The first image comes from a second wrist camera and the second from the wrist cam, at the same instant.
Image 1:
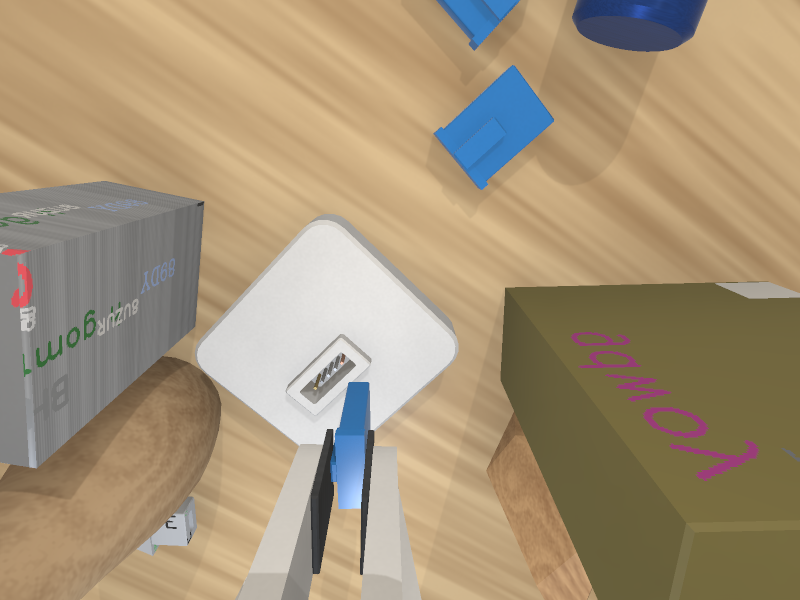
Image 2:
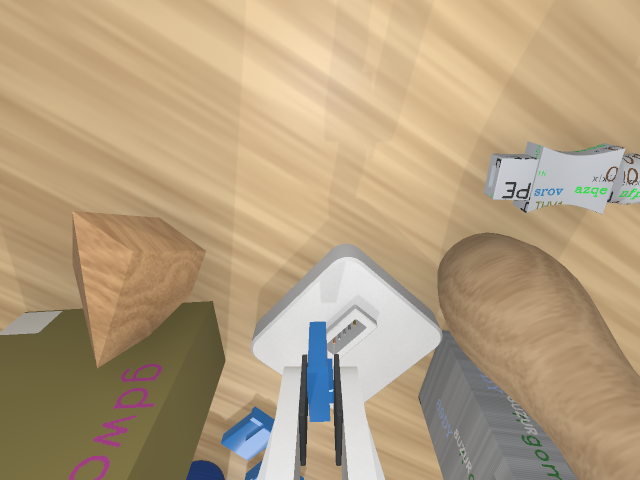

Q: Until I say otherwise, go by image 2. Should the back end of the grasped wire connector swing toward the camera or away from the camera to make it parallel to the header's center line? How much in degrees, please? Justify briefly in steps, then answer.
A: If it were straight, the grasped wire connector would be seen about 39° from end-on
It's seen about 39° from end-on
Its back end leans 39 - 39 = 0°
=> 0°

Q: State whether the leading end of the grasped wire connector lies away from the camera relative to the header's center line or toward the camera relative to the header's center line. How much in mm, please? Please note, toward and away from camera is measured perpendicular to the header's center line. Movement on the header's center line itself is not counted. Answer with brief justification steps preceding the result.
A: Image 2: leading end at (318, 341), header at (344, 337)
Image 1: leading end at (359, 410), header at (327, 378)
Let g be the gap along the axis, d the offset away from image 2's camera, and s the offset to the right in image 2
s ≈ -8.4 mm
In image 2 it looks 0.5 mm out along the axis: 0.63 g + 0.78 d + 0.04 s = 0.5
In image 1 it looks 5.1 mm out along the axis: 0.49 g - 0.83 d + 0.27 s = 5.1
Solving: g = 7.1 mm, d = -4.7 mm
=> toward, 4.7 mm

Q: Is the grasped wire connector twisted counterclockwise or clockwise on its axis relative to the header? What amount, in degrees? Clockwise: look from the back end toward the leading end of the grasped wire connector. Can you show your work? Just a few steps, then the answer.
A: Across its leading end, its midline runs from (310, 341) to (326, 341)
Matched to the header, that would run from (312, 337) to (324, 345)
So it's rolled about 45° counterclockwise
=> counterclockwise, 45°

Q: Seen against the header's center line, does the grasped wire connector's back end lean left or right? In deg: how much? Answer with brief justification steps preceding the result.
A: Leading end at (318, 341)
20 mm back along its center line: (318, 391)
If it were straight, that would be at (318, 391)
The difference has a component of 0.0 px right
At about 3.83 px/mm, that's 0.0 / 3.83 = 0.0 mm
Its back end leans asin(0.0 / 20) = 0° that way
=> 0°

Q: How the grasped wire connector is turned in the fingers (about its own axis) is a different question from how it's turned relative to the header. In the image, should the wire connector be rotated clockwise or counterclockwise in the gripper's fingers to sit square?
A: clockwise

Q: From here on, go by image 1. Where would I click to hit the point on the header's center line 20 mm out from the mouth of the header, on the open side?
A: (313, 425)

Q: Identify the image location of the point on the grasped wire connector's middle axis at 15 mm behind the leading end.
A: (354, 450)

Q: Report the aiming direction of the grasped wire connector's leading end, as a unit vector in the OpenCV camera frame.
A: [-0.01, -0.32, 0.95]

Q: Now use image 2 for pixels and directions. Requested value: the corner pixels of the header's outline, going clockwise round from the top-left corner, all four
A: (323, 347), (355, 318), (367, 327), (334, 355)

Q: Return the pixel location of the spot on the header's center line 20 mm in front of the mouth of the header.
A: (349, 383)

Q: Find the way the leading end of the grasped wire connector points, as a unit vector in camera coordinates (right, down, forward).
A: [0.00, -0.40, 0.91]

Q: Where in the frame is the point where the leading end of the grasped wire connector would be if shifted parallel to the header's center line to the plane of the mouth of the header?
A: (318, 327)

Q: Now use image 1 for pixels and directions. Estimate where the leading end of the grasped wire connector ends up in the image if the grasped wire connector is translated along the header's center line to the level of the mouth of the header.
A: (361, 394)

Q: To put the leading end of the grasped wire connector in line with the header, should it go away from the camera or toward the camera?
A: toward
